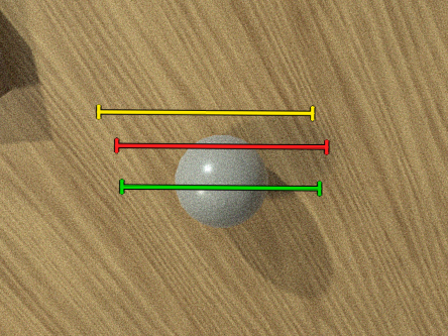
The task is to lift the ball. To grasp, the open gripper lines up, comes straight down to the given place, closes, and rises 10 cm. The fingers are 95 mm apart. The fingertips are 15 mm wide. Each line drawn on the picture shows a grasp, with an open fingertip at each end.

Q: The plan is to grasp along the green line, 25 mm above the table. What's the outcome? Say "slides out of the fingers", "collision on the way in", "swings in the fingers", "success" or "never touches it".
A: success
